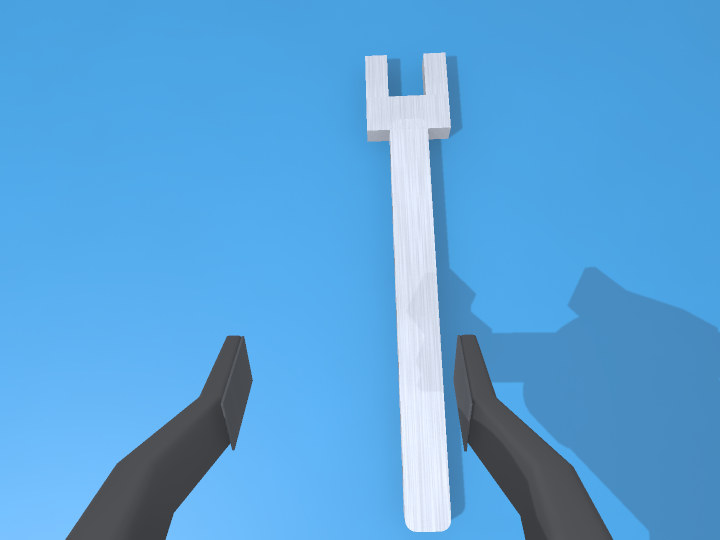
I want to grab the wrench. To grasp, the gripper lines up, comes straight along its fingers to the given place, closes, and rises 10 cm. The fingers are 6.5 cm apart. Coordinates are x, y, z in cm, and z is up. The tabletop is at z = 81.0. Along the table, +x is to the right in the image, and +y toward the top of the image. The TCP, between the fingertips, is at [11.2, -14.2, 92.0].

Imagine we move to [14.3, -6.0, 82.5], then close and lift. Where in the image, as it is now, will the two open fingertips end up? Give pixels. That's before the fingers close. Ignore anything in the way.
[358, 220] and [484, 219]

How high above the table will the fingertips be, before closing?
1.5 cm

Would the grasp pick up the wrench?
Yes.

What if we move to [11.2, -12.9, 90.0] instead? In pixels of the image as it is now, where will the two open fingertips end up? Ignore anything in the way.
[263, 327] and [446, 326]

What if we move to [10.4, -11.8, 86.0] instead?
[266, 317] and [416, 316]

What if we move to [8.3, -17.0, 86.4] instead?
[205, 443] and [367, 444]

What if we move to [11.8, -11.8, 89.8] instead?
[282, 298] and [460, 297]
